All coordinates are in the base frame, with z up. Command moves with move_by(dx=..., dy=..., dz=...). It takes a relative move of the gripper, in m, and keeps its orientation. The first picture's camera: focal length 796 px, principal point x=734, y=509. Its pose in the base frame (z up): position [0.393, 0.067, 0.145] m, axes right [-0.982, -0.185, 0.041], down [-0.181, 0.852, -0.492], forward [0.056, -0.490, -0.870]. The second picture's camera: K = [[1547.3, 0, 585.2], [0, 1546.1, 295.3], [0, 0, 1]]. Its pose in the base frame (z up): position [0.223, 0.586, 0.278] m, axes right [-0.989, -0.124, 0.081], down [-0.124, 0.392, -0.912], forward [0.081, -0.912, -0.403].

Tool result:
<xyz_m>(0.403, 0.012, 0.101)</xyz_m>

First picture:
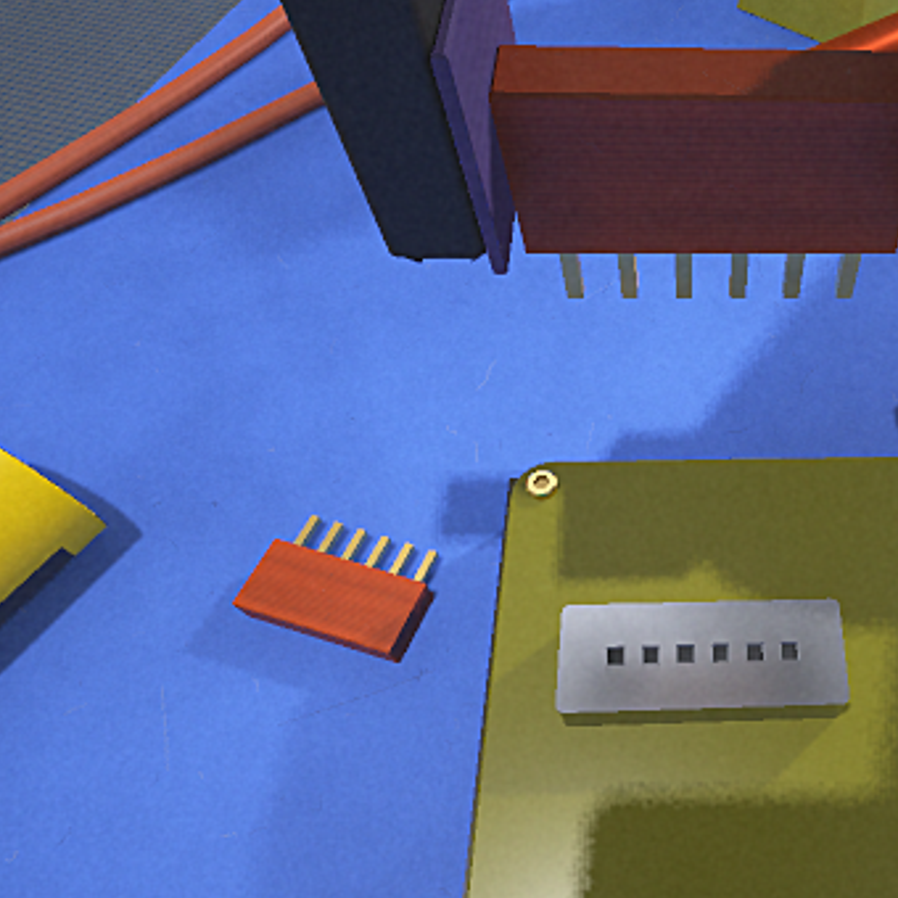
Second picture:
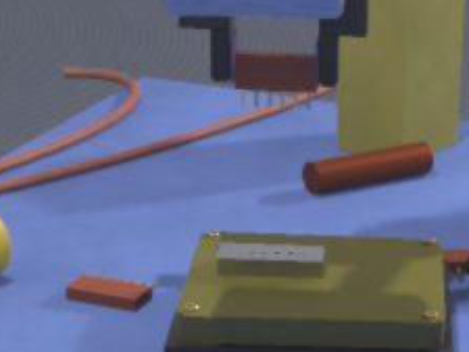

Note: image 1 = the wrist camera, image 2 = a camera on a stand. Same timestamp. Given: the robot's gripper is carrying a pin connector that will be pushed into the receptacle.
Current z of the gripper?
0.101 m

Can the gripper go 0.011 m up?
move_by(dx=0.000, dy=0.000, dz=0.011)
